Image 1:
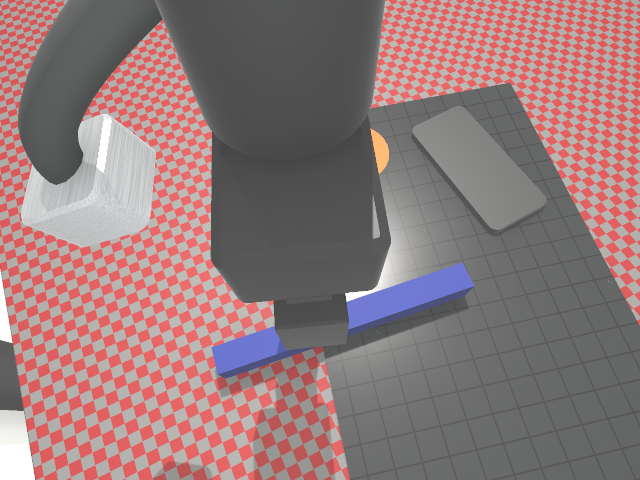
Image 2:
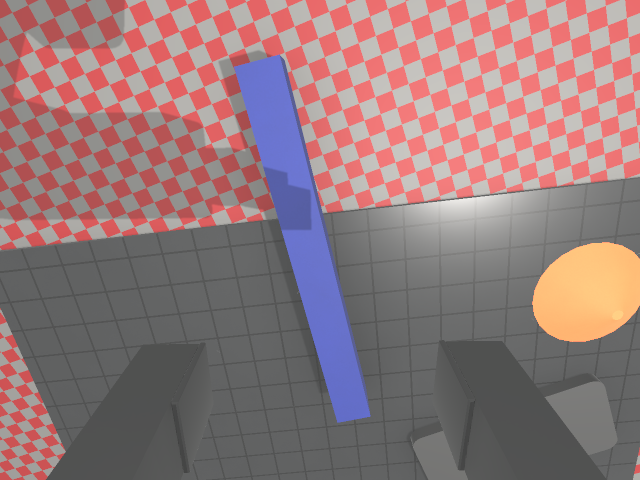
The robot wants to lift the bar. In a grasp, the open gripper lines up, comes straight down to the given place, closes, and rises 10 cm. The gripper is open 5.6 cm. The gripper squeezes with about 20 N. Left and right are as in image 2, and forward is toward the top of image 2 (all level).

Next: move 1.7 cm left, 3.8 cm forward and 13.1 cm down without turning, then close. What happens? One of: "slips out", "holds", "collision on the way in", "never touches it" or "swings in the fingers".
holds

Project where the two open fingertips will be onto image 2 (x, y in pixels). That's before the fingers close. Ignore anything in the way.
(237, 151) and (342, 150)
